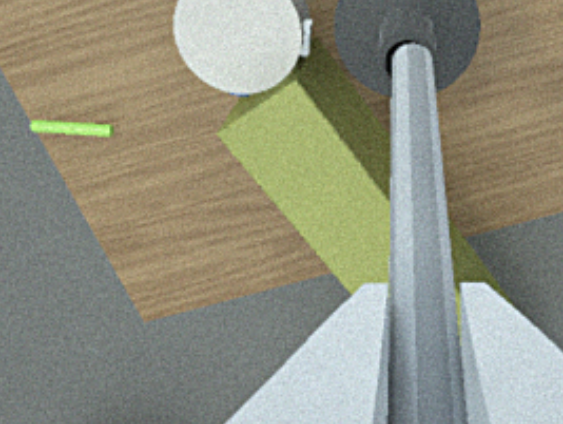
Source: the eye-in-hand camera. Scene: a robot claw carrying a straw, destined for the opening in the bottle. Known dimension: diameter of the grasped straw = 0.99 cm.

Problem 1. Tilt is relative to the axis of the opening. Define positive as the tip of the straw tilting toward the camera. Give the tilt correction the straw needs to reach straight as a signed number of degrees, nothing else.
-9
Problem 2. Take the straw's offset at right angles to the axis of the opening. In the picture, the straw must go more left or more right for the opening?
More left
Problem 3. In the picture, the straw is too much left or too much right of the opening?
Too much right
